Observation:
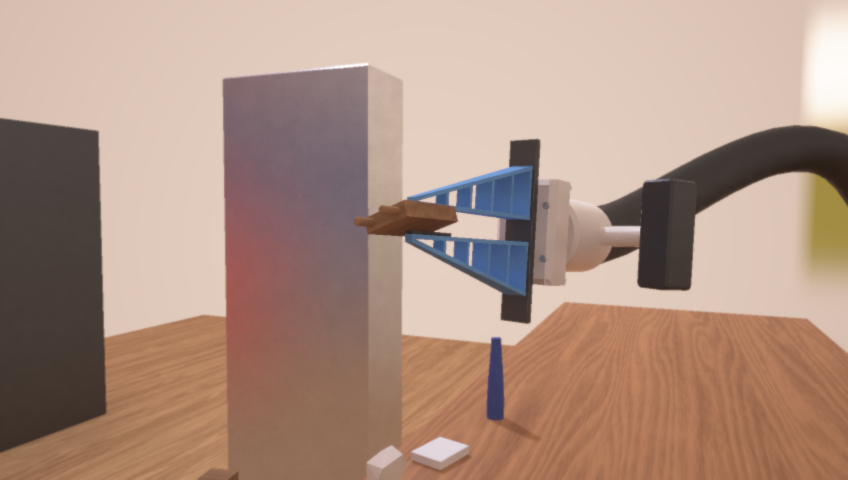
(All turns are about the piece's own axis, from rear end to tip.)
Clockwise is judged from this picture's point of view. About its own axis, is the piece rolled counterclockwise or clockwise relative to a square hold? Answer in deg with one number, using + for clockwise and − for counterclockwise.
-20

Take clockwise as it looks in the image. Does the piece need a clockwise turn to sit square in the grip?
Yes

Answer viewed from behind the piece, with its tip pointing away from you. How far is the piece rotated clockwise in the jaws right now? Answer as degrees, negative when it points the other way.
+20

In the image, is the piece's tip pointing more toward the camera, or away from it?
Toward
